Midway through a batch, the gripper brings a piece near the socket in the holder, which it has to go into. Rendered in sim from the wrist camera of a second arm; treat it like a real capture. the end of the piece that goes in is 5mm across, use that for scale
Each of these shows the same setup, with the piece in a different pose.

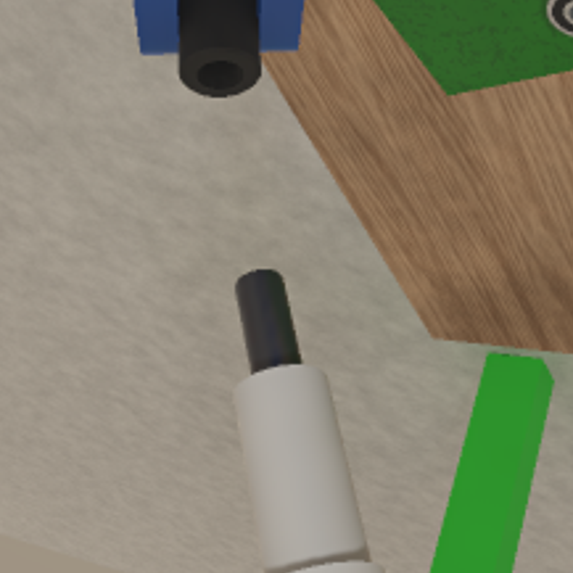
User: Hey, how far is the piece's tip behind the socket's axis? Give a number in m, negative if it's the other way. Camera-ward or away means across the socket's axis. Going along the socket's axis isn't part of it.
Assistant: -0.0020

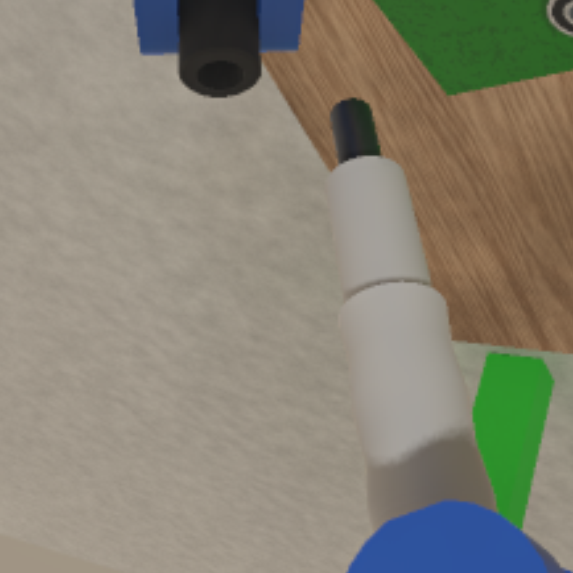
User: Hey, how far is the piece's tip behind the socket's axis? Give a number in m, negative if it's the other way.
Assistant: 0.0056

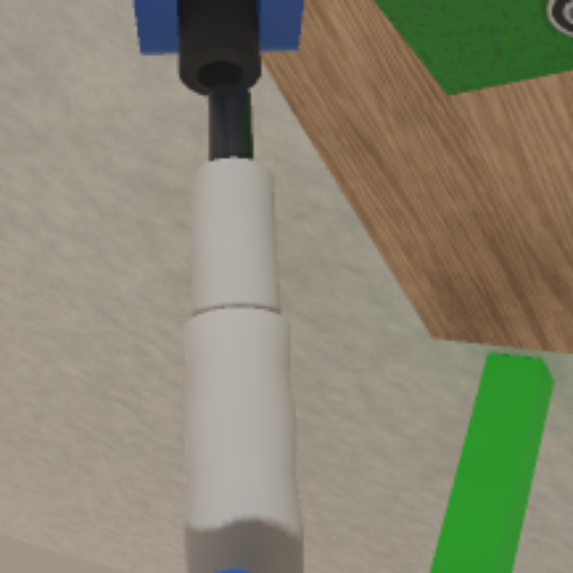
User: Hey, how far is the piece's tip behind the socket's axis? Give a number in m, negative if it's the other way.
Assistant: 0.0005

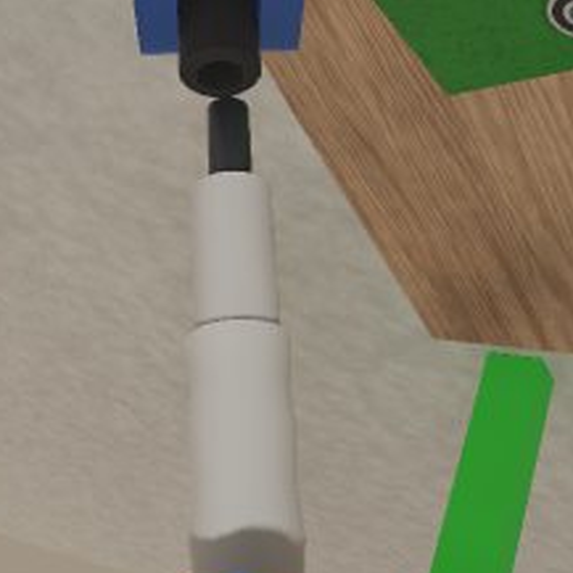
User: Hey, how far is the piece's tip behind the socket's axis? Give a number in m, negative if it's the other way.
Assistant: 0.0034

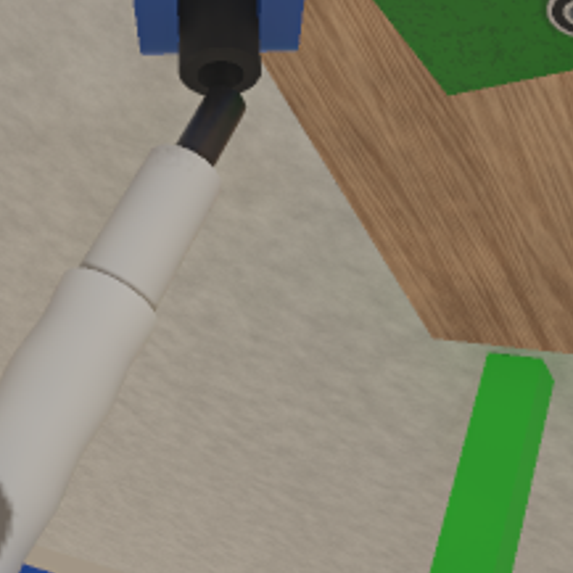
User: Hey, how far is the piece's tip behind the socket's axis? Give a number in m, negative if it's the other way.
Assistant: 0.0010

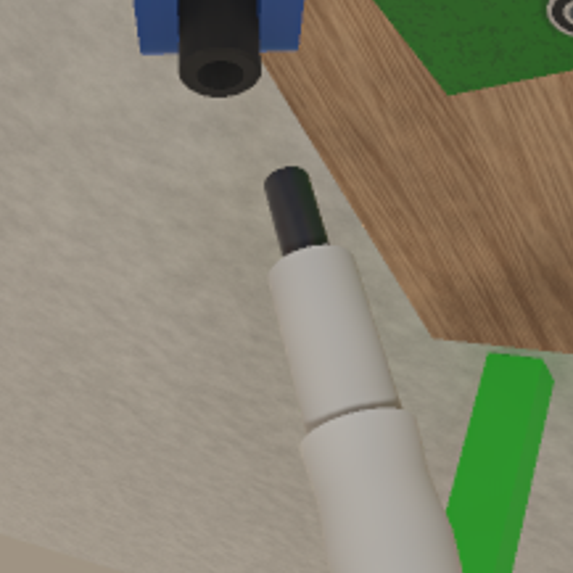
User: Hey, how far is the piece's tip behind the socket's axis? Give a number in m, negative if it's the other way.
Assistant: -0.0013
